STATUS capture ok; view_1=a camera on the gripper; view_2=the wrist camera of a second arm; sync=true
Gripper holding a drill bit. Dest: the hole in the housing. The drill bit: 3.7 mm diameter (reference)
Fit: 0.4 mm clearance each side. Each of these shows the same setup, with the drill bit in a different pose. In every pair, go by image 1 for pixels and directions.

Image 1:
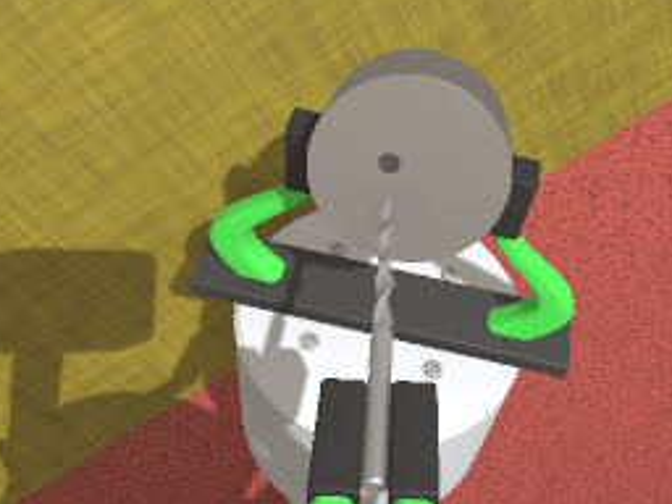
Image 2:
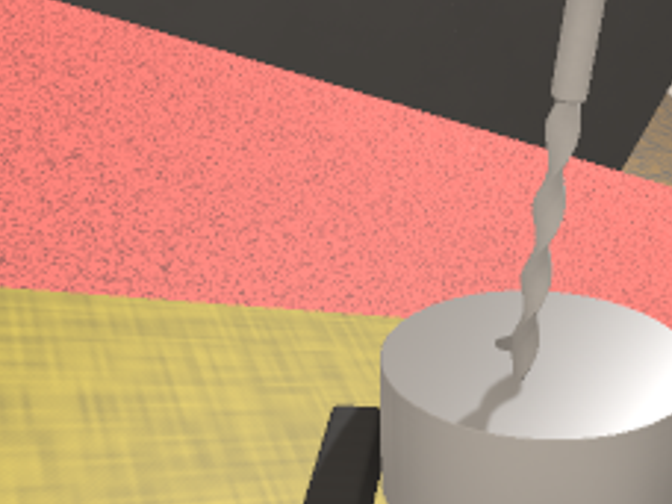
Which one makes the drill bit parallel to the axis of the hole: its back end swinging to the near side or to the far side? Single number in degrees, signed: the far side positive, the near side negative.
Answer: -9
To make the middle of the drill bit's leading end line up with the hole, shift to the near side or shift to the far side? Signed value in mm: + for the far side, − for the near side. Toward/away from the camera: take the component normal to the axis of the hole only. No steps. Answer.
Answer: -9
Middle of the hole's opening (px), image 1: (389, 163)

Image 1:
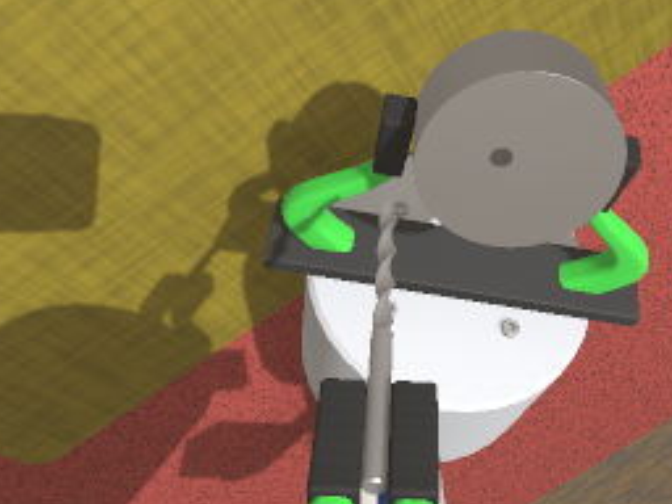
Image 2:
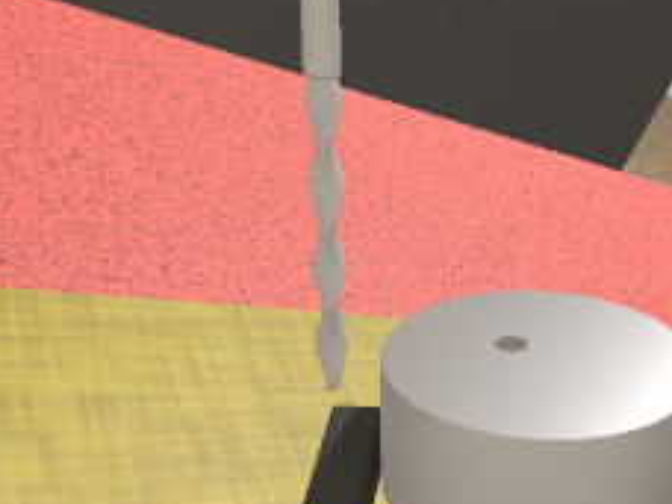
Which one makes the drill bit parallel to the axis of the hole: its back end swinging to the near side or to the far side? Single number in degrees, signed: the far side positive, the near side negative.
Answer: 0
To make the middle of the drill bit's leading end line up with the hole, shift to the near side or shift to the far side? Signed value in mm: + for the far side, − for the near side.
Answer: -10
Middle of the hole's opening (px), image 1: (501, 157)

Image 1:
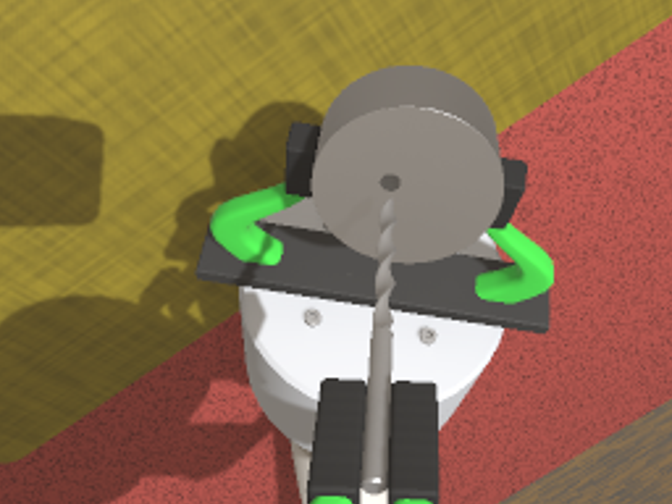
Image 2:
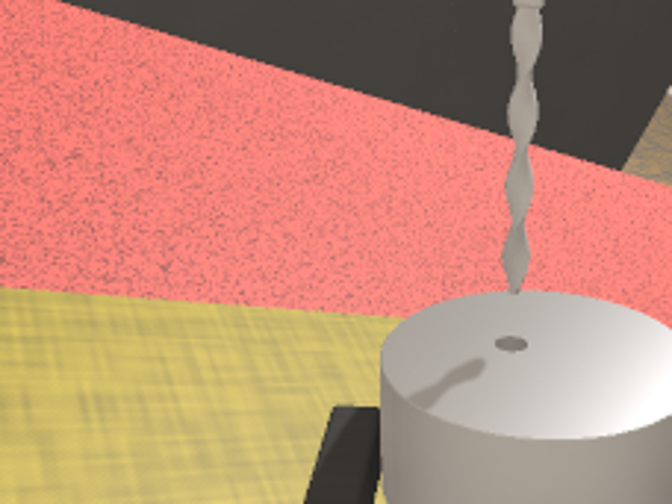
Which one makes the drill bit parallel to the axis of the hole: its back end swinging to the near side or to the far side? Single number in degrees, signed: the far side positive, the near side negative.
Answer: 0
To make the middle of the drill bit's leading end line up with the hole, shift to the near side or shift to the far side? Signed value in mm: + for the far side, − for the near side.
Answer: 0
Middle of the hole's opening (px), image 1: (390, 182)

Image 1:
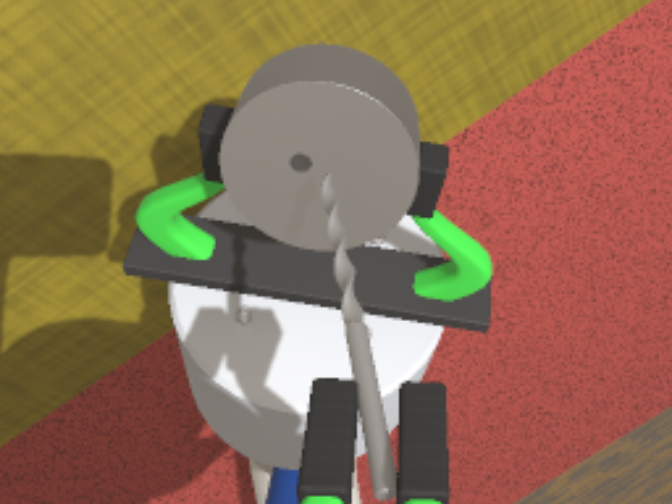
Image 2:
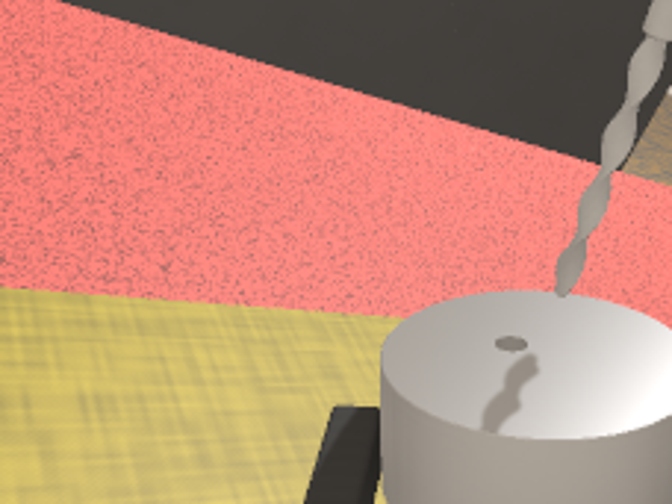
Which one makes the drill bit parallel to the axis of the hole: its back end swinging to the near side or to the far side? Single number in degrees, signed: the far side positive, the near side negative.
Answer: -8
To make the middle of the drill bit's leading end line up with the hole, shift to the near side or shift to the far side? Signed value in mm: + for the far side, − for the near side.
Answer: +2
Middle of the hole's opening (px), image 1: (300, 163)

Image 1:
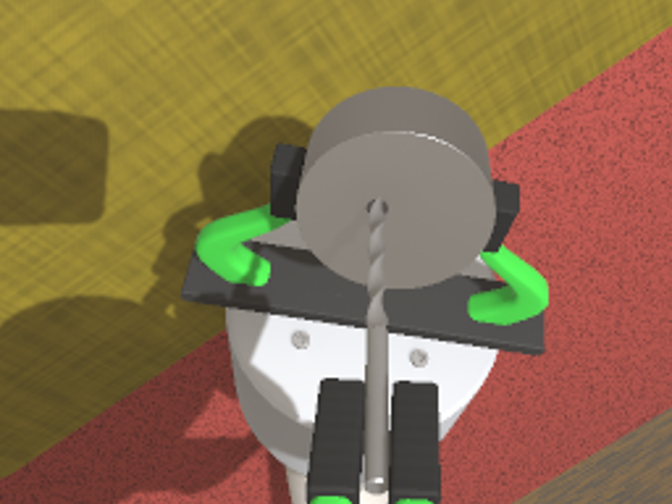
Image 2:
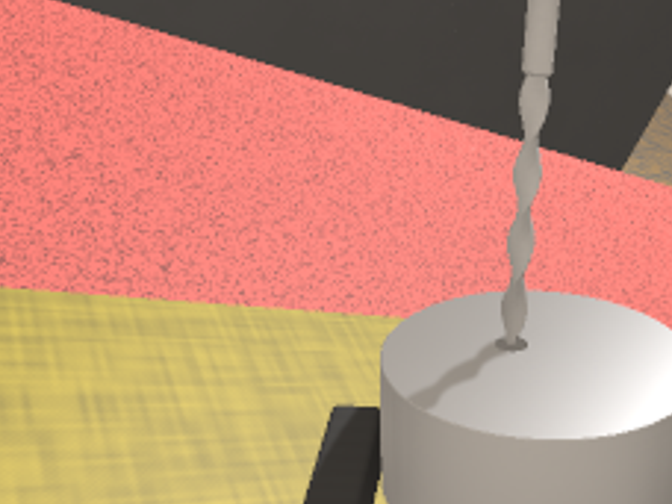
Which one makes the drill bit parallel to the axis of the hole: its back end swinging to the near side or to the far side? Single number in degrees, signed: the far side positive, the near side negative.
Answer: 0
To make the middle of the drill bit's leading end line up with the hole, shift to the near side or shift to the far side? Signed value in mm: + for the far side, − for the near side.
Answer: +1
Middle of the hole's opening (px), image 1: (377, 208)

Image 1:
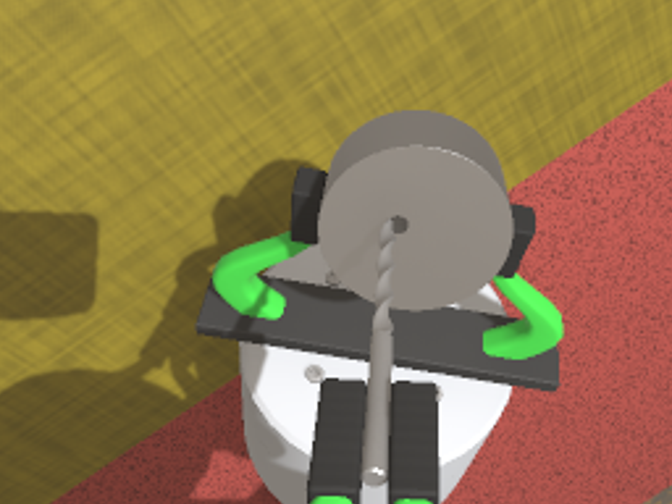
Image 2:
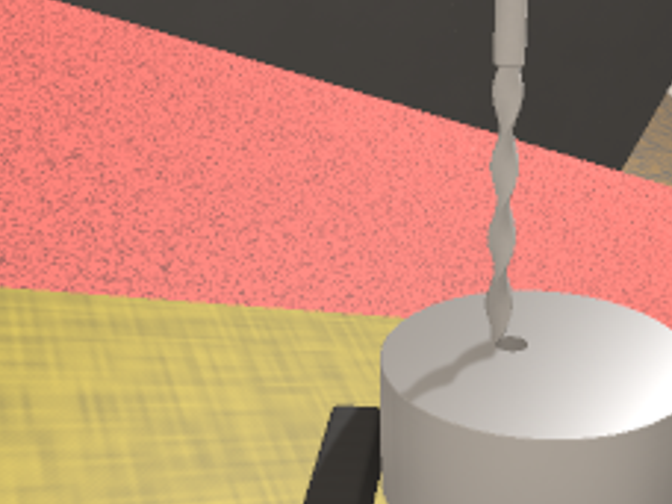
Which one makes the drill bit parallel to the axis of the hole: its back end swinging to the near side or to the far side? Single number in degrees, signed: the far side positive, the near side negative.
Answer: 0
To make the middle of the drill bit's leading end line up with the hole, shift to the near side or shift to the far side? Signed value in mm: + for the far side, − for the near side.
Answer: 0
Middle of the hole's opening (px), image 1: (397, 224)
